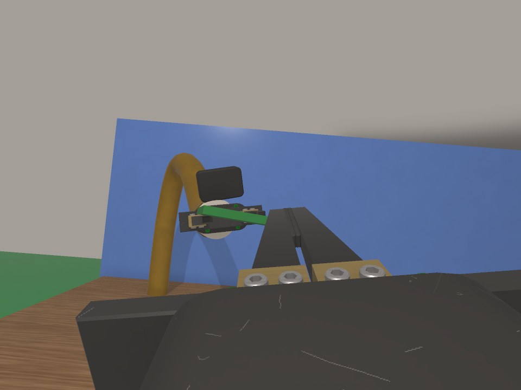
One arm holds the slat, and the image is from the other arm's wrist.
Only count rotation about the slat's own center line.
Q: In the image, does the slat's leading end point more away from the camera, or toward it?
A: toward

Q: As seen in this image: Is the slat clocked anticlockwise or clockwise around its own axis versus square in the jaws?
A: clockwise

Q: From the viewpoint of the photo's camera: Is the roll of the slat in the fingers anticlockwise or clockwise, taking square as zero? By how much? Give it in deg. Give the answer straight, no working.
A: 15 deg clockwise

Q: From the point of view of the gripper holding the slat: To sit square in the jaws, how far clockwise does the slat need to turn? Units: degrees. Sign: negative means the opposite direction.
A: 15
